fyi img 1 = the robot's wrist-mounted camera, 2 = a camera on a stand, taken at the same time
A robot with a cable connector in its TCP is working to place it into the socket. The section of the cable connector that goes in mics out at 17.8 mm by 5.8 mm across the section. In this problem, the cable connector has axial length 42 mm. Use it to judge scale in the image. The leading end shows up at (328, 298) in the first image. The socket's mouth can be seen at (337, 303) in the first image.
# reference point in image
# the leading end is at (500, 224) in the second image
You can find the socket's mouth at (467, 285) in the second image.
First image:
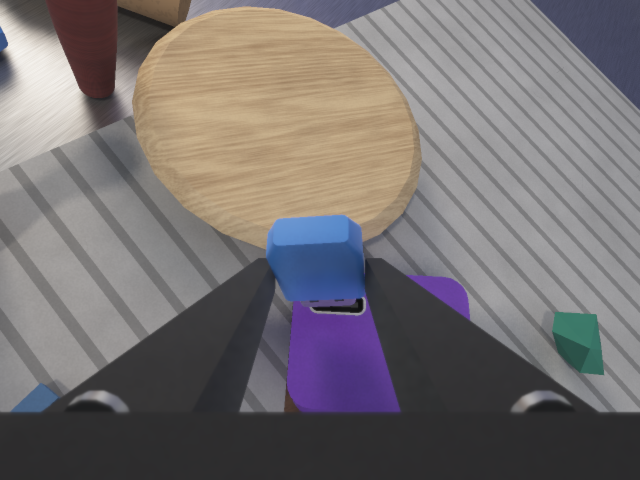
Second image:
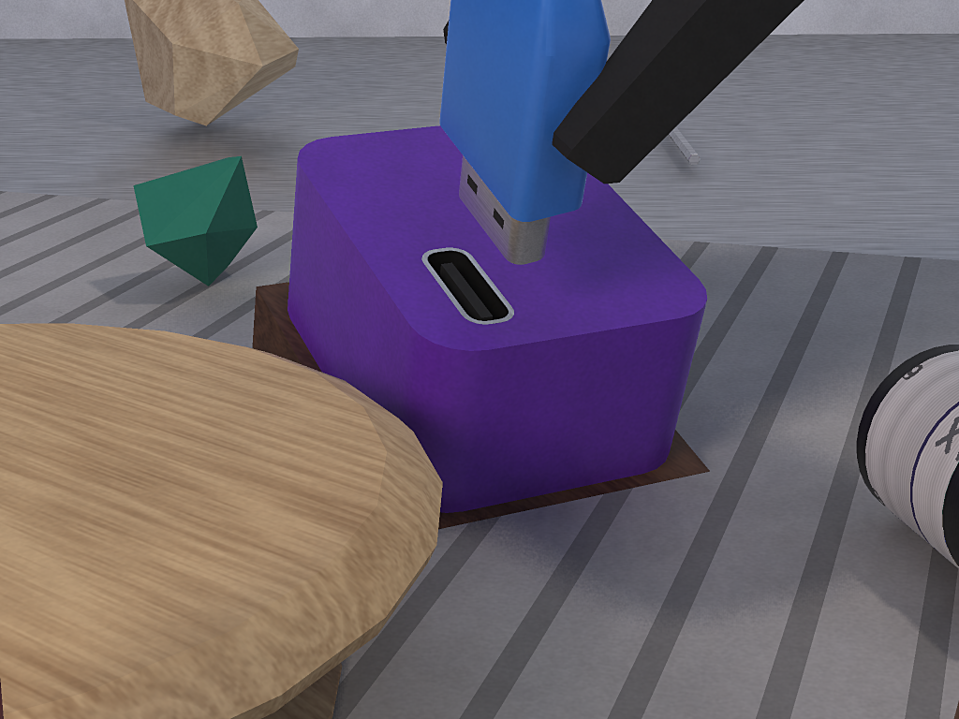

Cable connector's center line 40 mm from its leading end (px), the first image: (311, 233)
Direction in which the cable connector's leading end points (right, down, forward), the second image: [-0.09, 0.72, 0.69]

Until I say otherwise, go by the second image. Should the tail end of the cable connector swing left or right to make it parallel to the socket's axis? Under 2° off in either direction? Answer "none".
none

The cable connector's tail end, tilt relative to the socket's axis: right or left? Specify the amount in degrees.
Left, 1.0°

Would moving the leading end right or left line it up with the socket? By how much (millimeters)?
Left, 3 mm
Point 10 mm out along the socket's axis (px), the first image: (338, 294)

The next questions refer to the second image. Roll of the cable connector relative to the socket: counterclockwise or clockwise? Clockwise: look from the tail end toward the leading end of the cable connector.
Counterclockwise

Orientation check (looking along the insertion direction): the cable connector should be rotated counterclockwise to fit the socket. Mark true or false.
False
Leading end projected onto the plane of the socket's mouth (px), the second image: (489, 295)
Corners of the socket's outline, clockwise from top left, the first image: (312, 293), (363, 296), (363, 313), (310, 310)
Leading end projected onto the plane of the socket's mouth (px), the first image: (327, 308)

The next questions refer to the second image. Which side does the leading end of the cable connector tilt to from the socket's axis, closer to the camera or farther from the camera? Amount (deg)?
Farther, 8.5°

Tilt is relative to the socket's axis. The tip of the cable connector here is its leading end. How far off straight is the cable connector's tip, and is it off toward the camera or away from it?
8.5°, away from the camera

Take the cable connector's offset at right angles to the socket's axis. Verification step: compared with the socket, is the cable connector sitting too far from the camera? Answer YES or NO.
NO

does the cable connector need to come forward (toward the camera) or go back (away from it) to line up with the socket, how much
back, 2 mm
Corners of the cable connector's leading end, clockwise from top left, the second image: (453, 191), (490, 182), (550, 259), (512, 269)
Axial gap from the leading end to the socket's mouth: 12 mm
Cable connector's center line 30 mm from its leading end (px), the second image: (525, 37)
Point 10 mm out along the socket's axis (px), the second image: (475, 225)

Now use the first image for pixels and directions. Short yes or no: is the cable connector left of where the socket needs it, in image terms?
Yes

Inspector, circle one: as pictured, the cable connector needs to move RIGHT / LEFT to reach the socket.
Right
